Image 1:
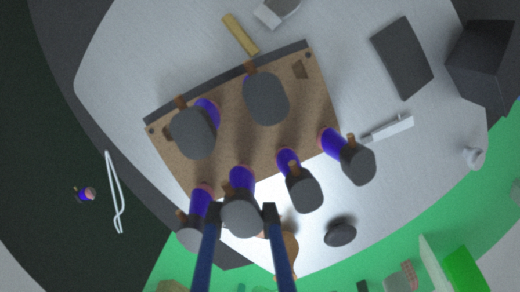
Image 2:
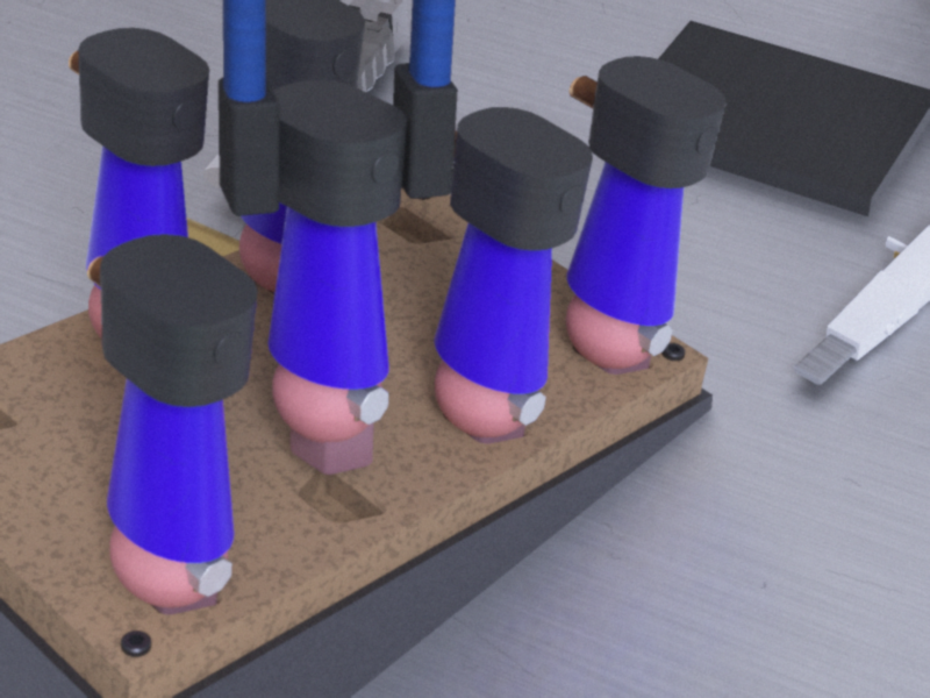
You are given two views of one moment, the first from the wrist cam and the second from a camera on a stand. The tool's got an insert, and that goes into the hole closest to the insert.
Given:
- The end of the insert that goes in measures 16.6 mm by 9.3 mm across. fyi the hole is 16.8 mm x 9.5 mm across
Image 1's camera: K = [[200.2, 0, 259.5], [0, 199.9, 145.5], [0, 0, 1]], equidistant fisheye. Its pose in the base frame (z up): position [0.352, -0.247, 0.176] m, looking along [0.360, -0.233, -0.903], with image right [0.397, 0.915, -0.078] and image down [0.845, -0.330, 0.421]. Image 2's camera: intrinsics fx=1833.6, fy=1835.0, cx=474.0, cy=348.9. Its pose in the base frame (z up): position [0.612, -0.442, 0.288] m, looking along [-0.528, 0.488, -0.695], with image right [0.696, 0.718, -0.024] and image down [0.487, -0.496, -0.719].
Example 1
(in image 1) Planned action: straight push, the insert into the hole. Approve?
Not yet. Tilt the insert's tail end 5° away from the camera, pivoting on its tip. Move the insert 6.3 mm away from the camera. Then guide it straight in.
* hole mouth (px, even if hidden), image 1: [243, 173]
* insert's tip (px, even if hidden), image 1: [242, 169]
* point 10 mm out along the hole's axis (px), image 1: [243, 179]
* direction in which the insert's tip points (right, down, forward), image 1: [-0.08, -0.27, 0.96]
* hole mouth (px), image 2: [335, 495]
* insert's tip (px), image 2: [325, 454]
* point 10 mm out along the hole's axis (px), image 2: [339, 453]
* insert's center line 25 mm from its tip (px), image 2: [328, 340]
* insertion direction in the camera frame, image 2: [-0.12, 0.81, 0.58]
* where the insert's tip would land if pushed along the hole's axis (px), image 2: [323, 474]
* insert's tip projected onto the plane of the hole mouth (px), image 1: [242, 167]
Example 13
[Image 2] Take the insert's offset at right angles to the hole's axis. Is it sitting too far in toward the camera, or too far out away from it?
Too far out away from it
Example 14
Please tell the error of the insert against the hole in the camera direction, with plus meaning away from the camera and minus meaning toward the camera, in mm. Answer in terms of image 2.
+5.8 mm
